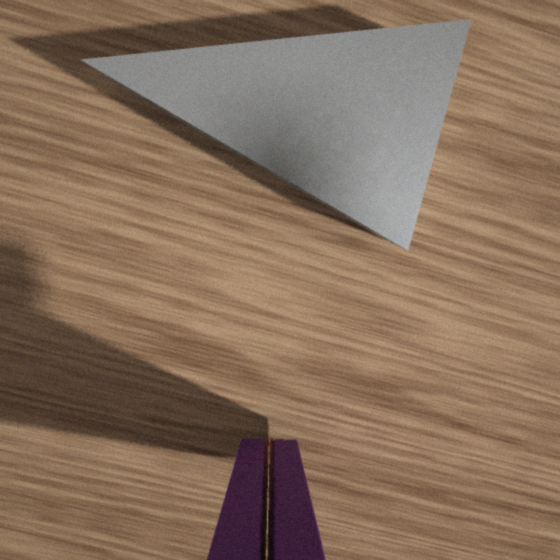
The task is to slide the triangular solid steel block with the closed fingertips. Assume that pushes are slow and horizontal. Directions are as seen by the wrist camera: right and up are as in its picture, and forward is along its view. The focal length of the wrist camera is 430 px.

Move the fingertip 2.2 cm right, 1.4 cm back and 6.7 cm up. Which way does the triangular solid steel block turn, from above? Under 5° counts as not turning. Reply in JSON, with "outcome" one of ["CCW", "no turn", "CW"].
{"outcome": "CCW"}
